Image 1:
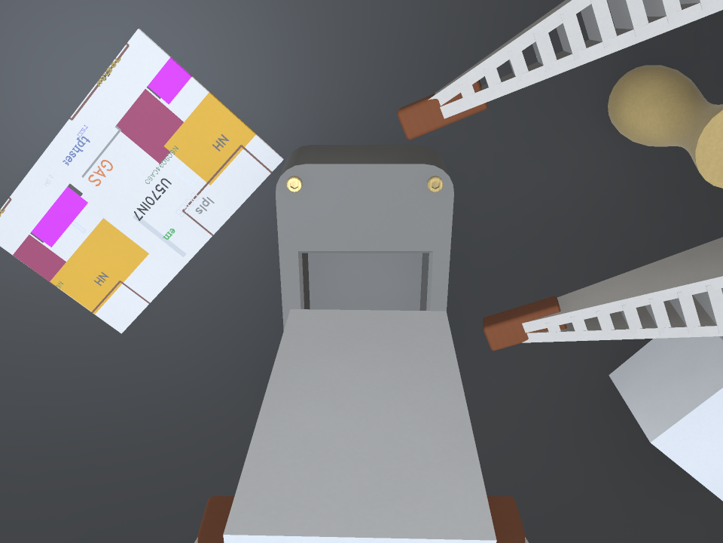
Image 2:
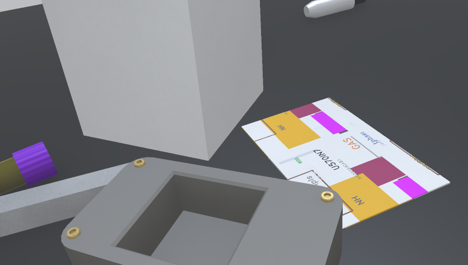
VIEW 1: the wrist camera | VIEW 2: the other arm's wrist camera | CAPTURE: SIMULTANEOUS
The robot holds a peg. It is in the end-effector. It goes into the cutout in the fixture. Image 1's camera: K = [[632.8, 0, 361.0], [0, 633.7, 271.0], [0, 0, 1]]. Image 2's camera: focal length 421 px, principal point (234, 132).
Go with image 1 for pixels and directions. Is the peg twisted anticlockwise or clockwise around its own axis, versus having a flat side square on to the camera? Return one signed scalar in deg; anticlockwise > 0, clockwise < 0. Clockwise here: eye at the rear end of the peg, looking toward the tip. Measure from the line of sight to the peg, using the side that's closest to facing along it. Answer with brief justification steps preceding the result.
Across its tip, its midline runs from (293, 376) to (442, 378)
Square to the camera, that would run from (293, 374) to (442, 379)
So it's rolled about 1° anticlockwise
Answer: +1
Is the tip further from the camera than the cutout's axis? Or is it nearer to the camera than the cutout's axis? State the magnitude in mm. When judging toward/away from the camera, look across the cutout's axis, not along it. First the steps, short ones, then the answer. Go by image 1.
Image 1: tip at (367, 377), cutout at (365, 310)
Image 2: tip at (178, 111), cutout at (193, 215)
Let g be the gap along the axis, d the offset away from image 1's camera, and s the offset to the right in image 1
s ≈ 0.4 mm
In image 1 it looks 16.2 mm out along the axis: 0.48 g + 0.88 d = 16.2
In image 2 it looks 28.3 mm out along the axis: 0.74 g + 0.4 d - 0.54 s = 28.3
Solving: g = 40.5 mm, d = -3.7 mm
Answer: nearer, 3.7 mm
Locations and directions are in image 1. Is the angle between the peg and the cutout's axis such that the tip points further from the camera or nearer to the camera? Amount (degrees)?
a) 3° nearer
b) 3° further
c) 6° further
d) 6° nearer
b
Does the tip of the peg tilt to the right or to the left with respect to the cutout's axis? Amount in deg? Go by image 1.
right, 1°
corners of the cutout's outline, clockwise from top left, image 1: (301, 254), (429, 254), (424, 362), (306, 362)
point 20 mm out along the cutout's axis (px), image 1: (365, 345)
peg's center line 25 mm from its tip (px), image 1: (365, 442)
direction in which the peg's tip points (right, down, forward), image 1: [0.03, -0.38, 0.92]
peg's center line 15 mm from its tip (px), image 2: (170, 60)
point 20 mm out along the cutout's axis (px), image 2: (181, 167)
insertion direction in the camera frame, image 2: [0.13, 0.83, 0.54]
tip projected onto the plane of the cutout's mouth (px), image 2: (203, 218)
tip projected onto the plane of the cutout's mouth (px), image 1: (366, 299)
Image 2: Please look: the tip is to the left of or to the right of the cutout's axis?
right
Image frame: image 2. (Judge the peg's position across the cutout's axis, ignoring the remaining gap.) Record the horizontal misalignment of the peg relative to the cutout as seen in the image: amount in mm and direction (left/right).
2.9 mm right
